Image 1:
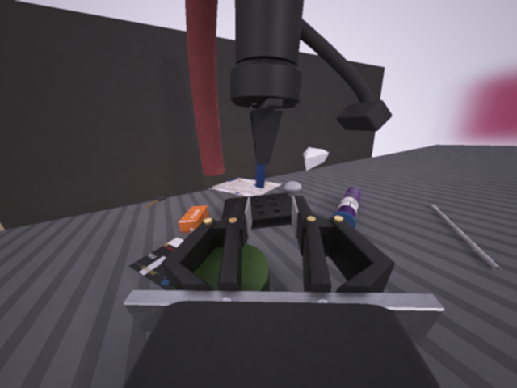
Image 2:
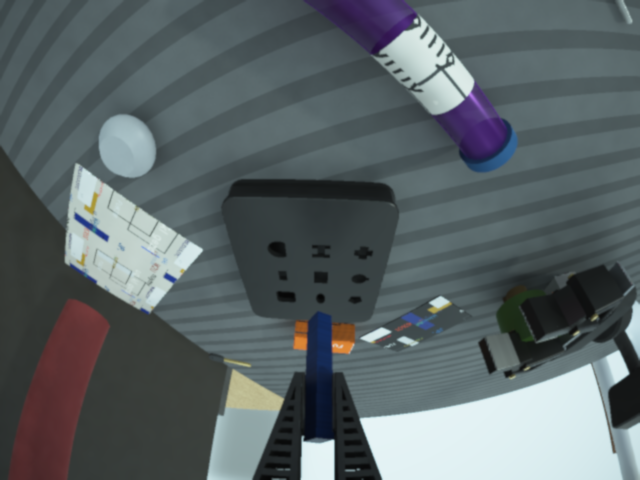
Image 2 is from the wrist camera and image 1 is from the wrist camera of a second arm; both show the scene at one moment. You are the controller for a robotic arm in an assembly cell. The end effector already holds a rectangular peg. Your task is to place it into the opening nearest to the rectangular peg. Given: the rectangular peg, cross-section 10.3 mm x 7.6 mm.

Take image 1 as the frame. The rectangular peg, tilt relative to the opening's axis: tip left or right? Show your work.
Tip at (260, 187)
30 mm back along its center line: (260, 165)
If it were straight, that would be at (258, 165)
The difference has a component of 2.2 px right
At about 0.76 px/mm, that's 2.2 / 0.76 = 2.9 mm
Its tail end leans asin(2.9 / 30) = 6° that way, so its tip points left
=> left
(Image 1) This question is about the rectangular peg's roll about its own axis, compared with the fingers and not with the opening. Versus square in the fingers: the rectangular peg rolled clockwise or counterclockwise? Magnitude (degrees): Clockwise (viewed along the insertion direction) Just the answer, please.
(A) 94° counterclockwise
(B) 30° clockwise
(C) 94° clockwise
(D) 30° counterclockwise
B
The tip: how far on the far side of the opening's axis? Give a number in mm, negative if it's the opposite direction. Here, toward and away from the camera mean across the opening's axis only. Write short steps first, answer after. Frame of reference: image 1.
Image 1: tip at (260, 187), opening at (258, 206)
Image 2: tip at (319, 318), opening at (320, 277)
Let g be the gap along the axis, d the offset away from image 1's camera, and s the offset to the right in image 1
s ≈ 3.5 mm
In image 1 it looks 26.0 mm out along the axis: 0.92 g + 0.39 d = 26.0
In image 2 it looks 0.6 mm across the axis (right is positive): -1.0 d + 0.07 s = 0.6
Solving: g = 28.4 mm, d = -0.4 mm
=> -0.4
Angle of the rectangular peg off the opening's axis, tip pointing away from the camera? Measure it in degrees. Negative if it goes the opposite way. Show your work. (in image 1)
If it were straight, the rectangular peg would be seen about 73° from end-on
It's seen about 71° from end-on
Its tail end leans 73 - 71 = 2° closer to the camera, so its tip points farther from the camera
=> 2
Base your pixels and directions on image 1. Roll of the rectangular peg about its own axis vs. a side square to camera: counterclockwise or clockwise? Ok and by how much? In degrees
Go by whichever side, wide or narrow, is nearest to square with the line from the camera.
Hard to tell from this view: probably between 65° clockwise and 3° clockwise. A closer look or another angle would help.
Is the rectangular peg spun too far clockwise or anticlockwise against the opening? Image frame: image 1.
clockwise
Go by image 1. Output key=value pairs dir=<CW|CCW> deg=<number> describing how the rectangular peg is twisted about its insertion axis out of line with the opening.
dir=CW deg=30
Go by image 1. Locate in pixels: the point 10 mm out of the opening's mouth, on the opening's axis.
(258, 199)
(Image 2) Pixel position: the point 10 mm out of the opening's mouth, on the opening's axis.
(319, 292)
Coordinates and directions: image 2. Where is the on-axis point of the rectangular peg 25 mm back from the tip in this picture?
(318, 363)
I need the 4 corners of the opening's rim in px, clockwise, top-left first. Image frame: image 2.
(313, 271), (328, 271), (327, 283), (313, 282)
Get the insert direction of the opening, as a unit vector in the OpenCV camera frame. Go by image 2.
[0.05, -0.70, 0.71]
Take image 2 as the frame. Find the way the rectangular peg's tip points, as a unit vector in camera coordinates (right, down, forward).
[0.01, -0.63, 0.77]
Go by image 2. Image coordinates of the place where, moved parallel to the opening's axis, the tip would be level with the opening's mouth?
(322, 273)
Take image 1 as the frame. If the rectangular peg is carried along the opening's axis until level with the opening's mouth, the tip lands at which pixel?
(261, 206)
